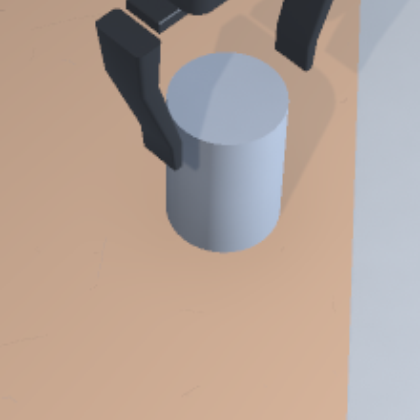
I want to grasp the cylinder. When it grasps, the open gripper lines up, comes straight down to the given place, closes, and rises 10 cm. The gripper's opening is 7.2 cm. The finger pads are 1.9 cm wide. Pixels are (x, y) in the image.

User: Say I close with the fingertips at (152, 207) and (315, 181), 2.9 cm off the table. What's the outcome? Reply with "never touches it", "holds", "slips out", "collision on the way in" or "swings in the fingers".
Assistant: holds
